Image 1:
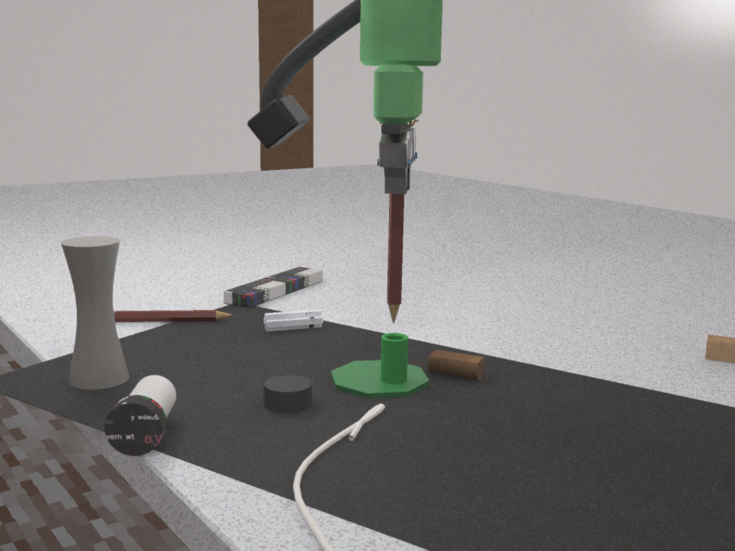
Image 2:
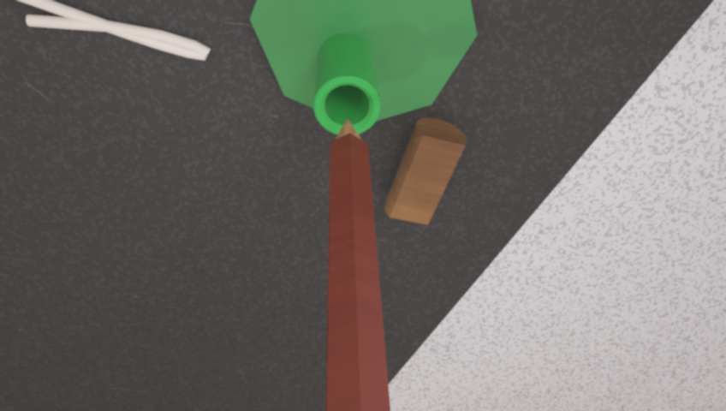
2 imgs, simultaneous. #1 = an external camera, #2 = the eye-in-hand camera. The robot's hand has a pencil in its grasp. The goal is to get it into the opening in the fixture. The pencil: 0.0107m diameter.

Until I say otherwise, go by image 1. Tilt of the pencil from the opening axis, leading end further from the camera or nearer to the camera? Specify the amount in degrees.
0°

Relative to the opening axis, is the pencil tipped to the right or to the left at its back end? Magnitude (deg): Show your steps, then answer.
Leading end at [393, 323]
50 mm back along its center line: [395, 255]
If it were straight, that would be at [395, 255]
The difference has a component of 0.2 px to the right
At about 1.41 px/mm, that's 0.2 / 1.41 = 0.1 mm
Its back end leans asin(0.1 / 50) = 0° that way
So: 0°

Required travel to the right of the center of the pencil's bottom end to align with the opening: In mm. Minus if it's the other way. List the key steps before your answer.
Leading end at [393, 323], opening at [394, 336]
Gap along the axis ≈ 10.2 mm
Pushed straight in, it lands at [393, 336]
Its miss has a component of 1.6 px to the left
Scale that way ≈ 1.38 px/mm
Offset = 1.6 / 1.38 = 1.2 mm
So: 1.2
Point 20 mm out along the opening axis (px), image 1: [395, 310]
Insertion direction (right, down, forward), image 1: [-0.01, 0.97, 0.23]
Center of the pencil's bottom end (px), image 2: [347, 121]
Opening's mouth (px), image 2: [347, 107]
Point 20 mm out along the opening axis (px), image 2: [348, 144]
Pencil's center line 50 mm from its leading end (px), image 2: [351, 245]
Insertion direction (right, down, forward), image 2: [-0.04, -0.62, 0.78]
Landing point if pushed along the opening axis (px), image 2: [346, 104]
